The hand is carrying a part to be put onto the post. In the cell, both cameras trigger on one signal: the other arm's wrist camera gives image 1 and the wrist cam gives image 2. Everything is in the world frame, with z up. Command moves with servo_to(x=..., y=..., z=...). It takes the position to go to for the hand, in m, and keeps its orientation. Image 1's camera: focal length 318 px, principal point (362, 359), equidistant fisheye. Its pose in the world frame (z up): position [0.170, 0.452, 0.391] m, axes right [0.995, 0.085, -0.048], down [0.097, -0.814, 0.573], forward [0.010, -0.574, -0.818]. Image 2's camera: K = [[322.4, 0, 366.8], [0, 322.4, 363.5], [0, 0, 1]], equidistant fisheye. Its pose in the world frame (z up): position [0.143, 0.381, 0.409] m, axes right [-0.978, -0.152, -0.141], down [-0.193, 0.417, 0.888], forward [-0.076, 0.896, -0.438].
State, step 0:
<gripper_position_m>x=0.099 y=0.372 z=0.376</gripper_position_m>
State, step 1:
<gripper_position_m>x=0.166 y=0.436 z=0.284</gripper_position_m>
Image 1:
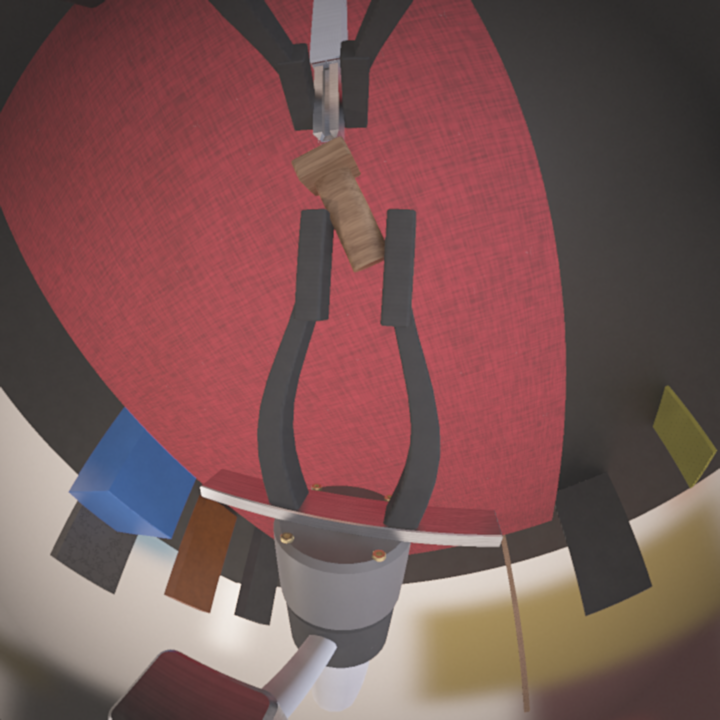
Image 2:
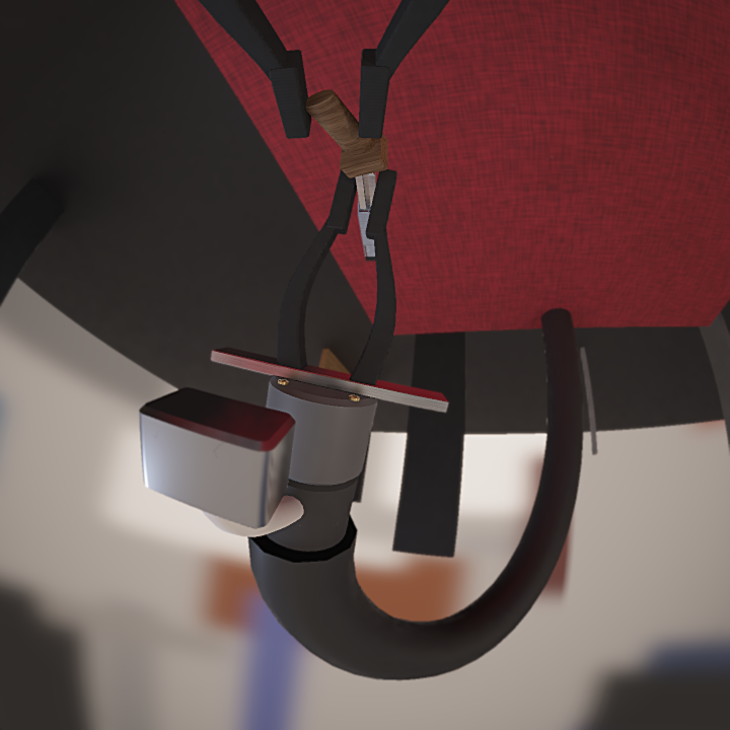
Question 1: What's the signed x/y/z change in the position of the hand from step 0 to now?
x=0.067 y=0.064 z=-0.092
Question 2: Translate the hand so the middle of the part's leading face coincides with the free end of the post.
servo_to(x=0.167, y=0.443, z=0.280)
